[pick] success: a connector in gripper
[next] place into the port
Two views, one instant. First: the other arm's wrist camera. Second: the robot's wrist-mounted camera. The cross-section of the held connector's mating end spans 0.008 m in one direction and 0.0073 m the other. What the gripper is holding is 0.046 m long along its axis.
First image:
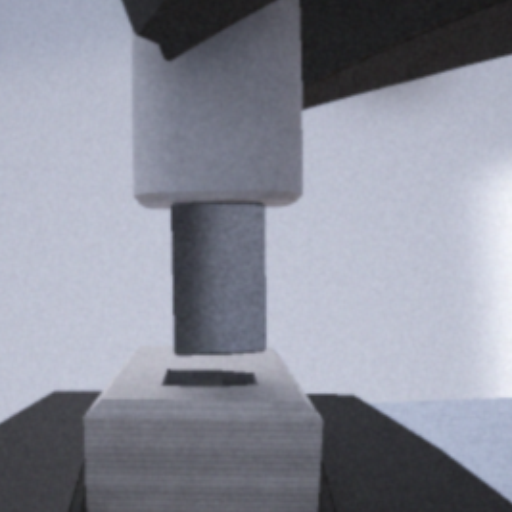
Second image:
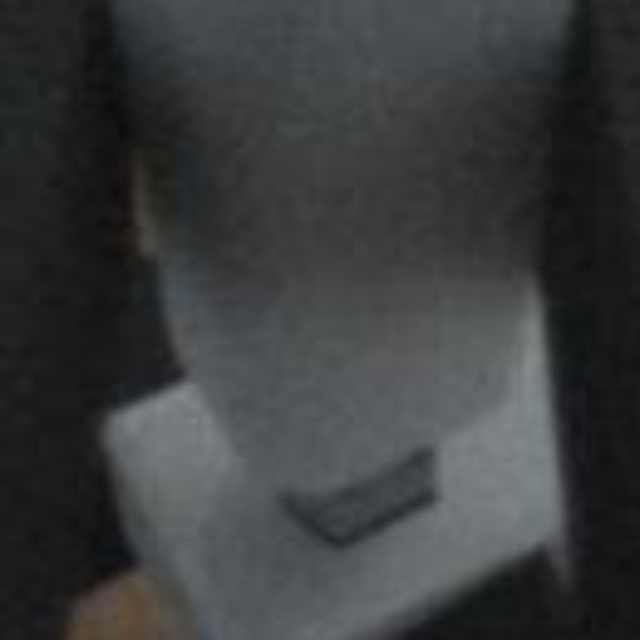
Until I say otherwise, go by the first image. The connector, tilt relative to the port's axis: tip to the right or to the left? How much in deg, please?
Right, 2 degrees
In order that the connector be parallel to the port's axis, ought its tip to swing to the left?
Yes
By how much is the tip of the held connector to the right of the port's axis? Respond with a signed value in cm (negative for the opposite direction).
0.07
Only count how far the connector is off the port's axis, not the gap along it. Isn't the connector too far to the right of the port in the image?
Yes
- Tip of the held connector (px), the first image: [219, 348]
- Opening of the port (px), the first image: [210, 377]
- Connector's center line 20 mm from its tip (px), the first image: [215, 109]
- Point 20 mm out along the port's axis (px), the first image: [214, 140]
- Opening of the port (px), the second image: [352, 465]
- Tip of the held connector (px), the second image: [350, 460]
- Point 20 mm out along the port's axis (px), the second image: [357, 275]
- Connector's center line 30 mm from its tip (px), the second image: [339, 110]
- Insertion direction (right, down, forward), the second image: [-0.01, 0.63, 0.78]
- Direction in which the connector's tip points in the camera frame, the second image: [0.01, 0.65, 0.76]
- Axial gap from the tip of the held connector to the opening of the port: 0.26 cm
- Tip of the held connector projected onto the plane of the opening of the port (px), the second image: [350, 481]
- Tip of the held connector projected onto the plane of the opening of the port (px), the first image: [219, 378]
